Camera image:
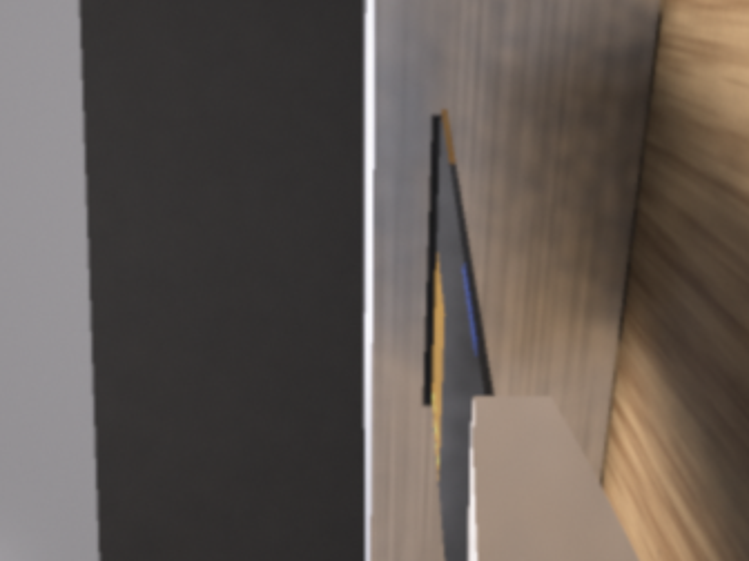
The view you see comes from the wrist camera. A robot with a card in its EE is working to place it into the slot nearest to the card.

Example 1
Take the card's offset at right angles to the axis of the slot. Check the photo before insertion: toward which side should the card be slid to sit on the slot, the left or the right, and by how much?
The left, 1.0 mm

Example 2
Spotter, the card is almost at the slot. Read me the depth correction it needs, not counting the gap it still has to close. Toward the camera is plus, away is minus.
-4.3 mm
